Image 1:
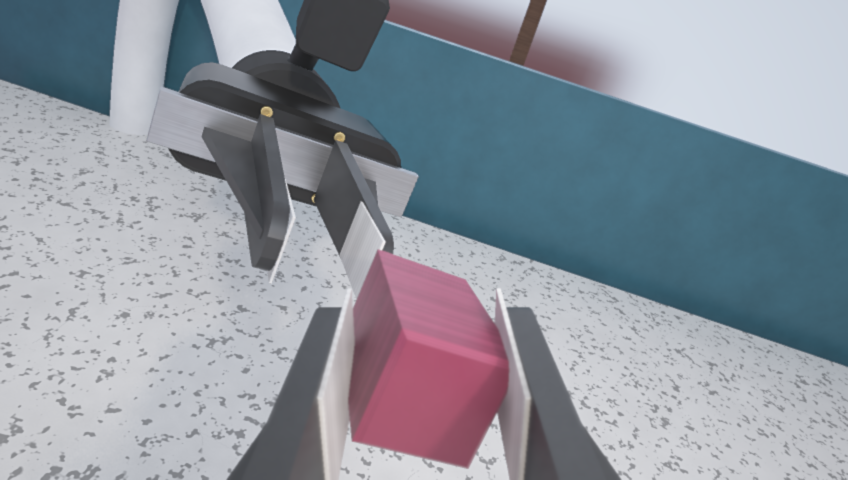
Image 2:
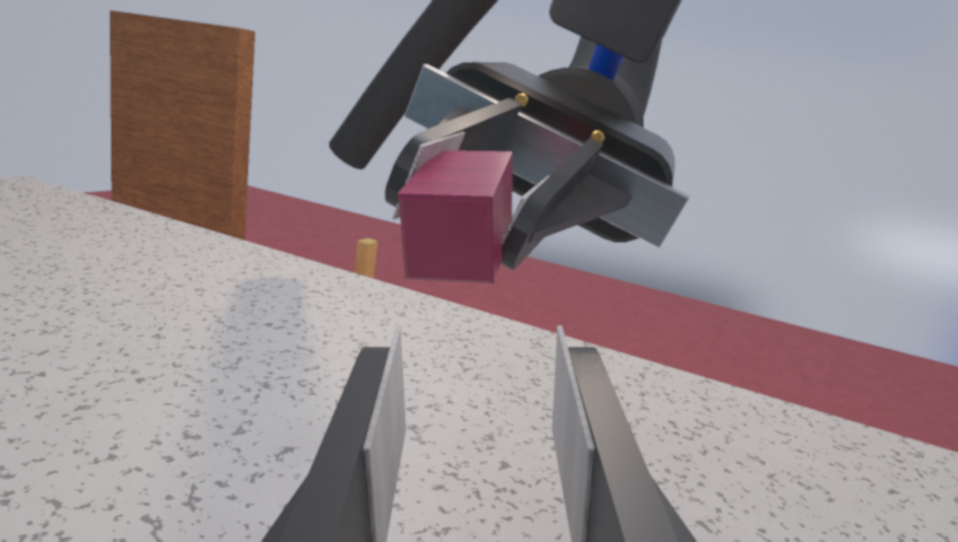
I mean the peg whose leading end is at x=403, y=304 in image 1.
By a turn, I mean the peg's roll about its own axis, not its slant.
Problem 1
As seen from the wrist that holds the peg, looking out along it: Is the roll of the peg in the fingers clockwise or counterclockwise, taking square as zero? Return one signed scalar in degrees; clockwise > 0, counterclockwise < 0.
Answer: 23
